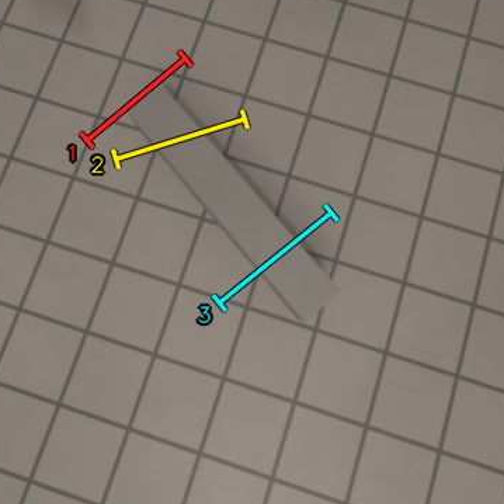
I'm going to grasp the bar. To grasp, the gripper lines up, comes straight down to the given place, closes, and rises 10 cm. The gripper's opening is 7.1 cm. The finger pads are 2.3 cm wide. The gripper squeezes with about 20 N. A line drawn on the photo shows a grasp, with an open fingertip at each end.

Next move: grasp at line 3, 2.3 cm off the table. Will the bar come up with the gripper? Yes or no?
Yes
